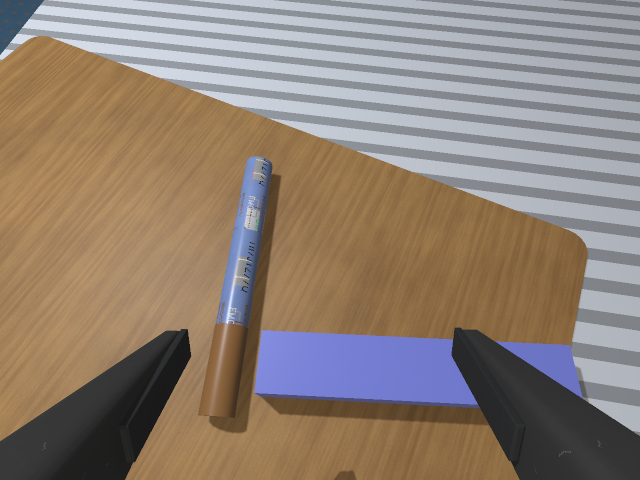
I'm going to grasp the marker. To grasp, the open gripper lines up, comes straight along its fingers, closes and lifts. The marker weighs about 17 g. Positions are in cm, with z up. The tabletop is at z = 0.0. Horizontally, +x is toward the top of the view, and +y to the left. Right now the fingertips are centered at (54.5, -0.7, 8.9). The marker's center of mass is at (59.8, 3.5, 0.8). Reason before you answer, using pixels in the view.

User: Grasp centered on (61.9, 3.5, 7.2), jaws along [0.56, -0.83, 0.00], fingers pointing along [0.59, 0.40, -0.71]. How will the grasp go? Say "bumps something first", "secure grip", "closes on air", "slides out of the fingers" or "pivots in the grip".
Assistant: Open fingertips: (131, 207) and (292, 126)
Their height above the table: 7.2 cm
Way in: clear.
Between the pads: nothing. They close 7.8 cm to the side of it.
Answer: closes on air
